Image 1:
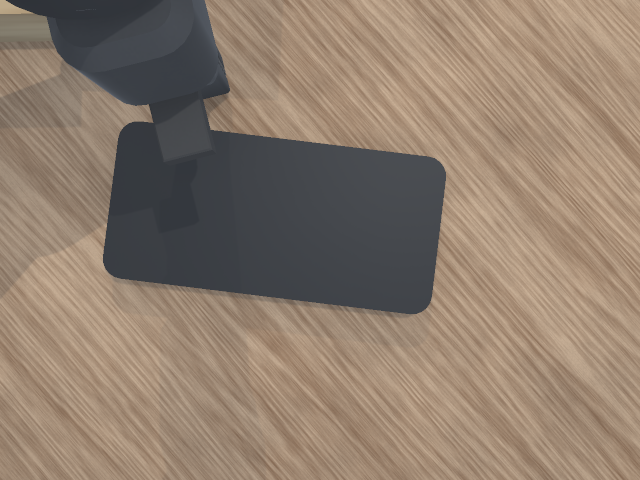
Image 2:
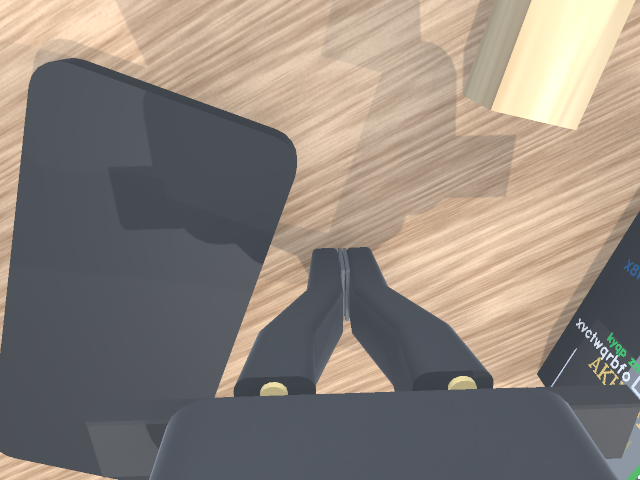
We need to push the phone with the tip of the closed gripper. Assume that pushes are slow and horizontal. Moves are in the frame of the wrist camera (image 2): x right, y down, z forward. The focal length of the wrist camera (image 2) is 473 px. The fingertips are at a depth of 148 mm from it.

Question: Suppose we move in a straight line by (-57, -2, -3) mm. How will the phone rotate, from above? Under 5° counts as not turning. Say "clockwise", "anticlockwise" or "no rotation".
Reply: anticlockwise

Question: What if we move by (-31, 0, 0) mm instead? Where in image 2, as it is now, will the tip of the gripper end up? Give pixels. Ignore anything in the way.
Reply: (242, 272)

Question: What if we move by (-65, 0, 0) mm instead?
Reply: (135, 272)

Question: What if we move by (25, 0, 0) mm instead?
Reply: (420, 272)

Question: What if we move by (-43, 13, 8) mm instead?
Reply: (210, 310)
